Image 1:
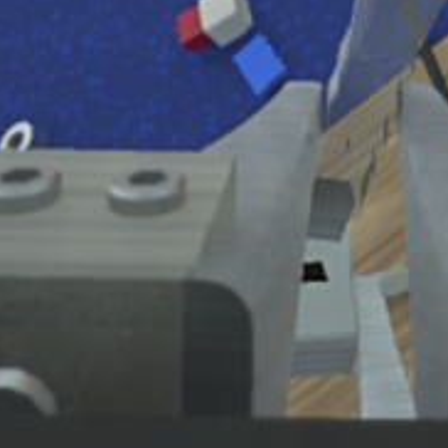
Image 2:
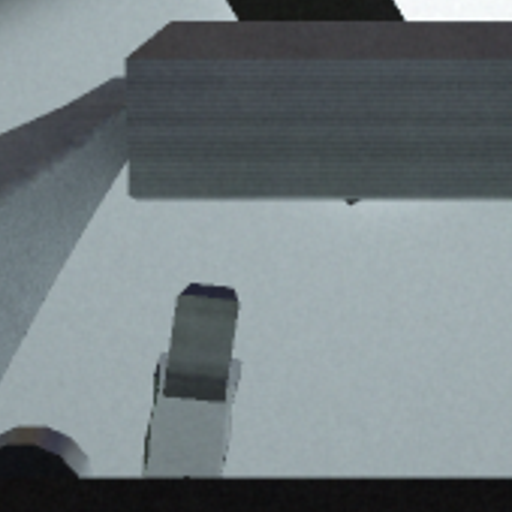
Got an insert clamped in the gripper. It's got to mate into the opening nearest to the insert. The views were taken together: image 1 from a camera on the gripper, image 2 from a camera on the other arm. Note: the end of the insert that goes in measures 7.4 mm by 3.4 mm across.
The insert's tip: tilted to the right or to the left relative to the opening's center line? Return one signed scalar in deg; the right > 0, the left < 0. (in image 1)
-9

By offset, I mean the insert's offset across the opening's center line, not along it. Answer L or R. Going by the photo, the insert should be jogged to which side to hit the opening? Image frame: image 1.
L

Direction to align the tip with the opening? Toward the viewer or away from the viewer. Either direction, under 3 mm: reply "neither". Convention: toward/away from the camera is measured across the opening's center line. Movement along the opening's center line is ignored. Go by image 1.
neither
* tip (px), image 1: (318, 230)
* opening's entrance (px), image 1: (306, 272)
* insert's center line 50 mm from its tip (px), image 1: (386, 33)
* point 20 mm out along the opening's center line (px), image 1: (307, 212)
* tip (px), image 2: (210, 291)
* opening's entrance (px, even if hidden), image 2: (225, 166)
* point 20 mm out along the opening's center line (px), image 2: (227, 327)
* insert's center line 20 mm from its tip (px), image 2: (186, 447)
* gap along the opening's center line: 15.2 mm
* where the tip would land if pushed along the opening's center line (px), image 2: (208, 168)
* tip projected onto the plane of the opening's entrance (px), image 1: (317, 274)

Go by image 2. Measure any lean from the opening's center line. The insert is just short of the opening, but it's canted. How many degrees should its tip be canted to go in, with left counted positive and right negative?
+9°

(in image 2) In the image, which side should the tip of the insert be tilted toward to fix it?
Left

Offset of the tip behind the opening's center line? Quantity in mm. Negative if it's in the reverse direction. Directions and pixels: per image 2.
-0.2

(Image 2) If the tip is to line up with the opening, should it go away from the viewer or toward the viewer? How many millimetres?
away, 0.2 mm
